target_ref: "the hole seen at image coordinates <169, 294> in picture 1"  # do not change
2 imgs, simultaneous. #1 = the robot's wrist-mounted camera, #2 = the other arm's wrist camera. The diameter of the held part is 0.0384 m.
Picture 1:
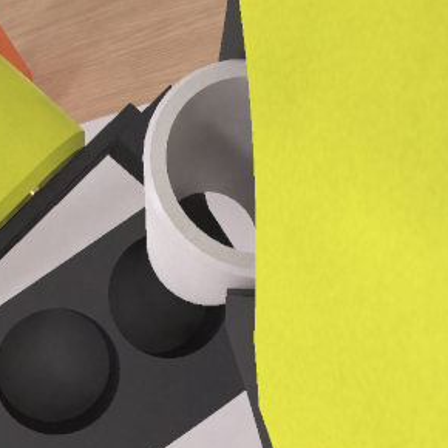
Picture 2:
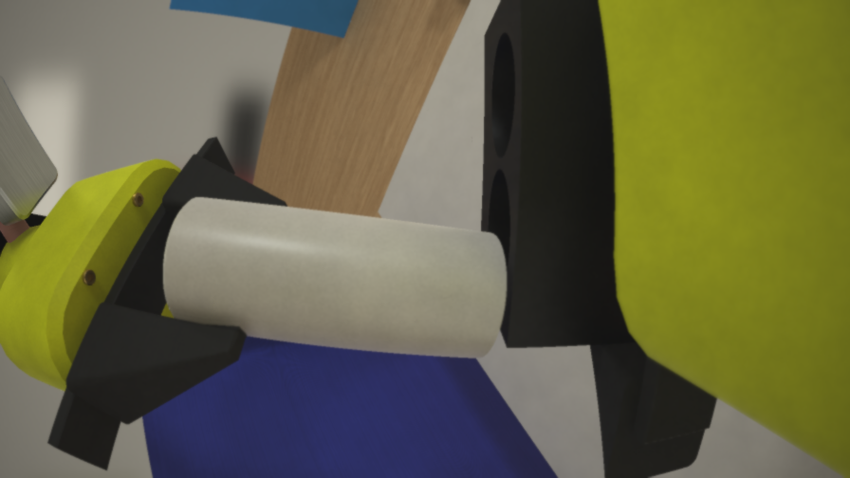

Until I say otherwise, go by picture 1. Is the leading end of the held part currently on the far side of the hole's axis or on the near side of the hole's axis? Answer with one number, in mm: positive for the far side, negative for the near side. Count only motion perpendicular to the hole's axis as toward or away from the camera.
14.6
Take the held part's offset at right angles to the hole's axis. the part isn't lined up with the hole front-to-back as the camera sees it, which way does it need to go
forward, toward the camera
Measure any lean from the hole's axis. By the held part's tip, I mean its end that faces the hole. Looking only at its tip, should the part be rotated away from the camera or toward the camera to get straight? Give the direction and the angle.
Toward the camera, 11°
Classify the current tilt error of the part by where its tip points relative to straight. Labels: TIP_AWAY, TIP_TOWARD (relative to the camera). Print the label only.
TIP_AWAY
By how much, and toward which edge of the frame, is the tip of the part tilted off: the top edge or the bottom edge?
5° toward the bottom edge
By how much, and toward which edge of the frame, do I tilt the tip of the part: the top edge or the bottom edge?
5° toward the top edge
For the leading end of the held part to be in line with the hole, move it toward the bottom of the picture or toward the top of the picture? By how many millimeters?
13.3 mm down
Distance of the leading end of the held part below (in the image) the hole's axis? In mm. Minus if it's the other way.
-13.3
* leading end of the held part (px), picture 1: (208, 241)
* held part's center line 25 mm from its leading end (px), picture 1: (217, 227)
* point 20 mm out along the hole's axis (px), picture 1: (186, 293)
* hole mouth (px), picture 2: (497, 231)
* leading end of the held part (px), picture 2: (481, 295)
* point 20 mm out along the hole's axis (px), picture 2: (433, 230)
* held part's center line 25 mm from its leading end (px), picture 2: (400, 287)
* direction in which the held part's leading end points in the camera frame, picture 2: [0.98, 0.12, 0.17]
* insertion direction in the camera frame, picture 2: [1.00, 0.02, -0.02]
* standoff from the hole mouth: 4.9 mm
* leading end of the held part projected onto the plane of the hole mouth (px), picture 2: (497, 295)
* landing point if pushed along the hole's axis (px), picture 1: (204, 243)
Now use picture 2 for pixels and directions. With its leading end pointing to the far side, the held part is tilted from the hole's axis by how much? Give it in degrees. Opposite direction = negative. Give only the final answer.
11
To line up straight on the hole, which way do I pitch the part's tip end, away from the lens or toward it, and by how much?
Toward the lens, 11°
